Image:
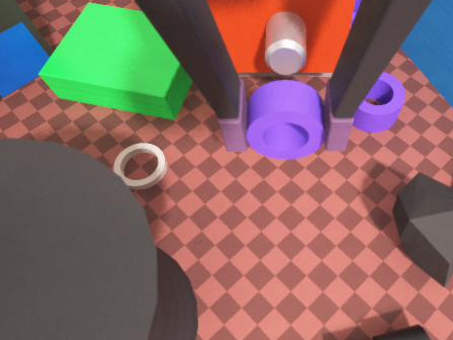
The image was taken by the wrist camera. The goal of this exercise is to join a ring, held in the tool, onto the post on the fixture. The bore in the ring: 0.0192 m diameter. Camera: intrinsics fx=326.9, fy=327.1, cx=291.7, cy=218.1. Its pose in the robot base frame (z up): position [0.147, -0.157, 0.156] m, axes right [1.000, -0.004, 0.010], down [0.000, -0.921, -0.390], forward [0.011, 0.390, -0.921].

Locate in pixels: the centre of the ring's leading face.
[285, 108]
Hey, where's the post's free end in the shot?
[285, 61]
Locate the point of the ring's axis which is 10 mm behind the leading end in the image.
[285, 127]
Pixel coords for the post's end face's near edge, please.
[285, 47]
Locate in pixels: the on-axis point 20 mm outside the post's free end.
[285, 96]
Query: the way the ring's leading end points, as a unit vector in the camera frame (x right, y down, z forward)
[-0.02, -0.92, 0.38]
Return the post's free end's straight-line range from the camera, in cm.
16.2 cm
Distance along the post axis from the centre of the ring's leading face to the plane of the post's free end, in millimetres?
22.9 mm
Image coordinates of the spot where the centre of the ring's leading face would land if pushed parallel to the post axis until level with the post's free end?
[285, 69]
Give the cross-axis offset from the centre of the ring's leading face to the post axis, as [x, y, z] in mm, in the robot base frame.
[0.0, 0.0, 4.1]
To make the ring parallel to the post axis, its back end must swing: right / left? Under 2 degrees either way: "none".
none
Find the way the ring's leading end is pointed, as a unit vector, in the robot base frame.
[-0.01, 1.00, 0.01]
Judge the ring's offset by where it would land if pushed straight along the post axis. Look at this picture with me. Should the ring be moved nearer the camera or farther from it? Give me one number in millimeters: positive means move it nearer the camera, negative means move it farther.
+4.1 mm
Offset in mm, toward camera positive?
-4.1 mm
